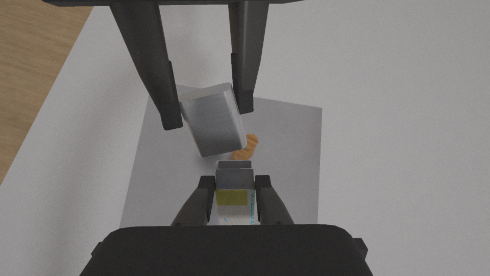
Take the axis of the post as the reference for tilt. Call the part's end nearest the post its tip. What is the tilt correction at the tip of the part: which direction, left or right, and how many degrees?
Left, 13°
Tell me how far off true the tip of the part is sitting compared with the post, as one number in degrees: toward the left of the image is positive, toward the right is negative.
-13°
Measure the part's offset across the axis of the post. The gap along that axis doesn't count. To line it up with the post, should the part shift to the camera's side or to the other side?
the camera's side
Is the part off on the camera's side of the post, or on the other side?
the other side
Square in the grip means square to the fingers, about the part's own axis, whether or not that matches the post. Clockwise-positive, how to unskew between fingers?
-25°
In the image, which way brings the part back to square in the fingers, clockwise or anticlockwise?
anticlockwise
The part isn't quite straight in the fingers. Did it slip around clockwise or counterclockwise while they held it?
It slipped around clockwise, 25 degrees.
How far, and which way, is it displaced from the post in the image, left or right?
6 mm left
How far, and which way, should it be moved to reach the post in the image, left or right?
6 mm right
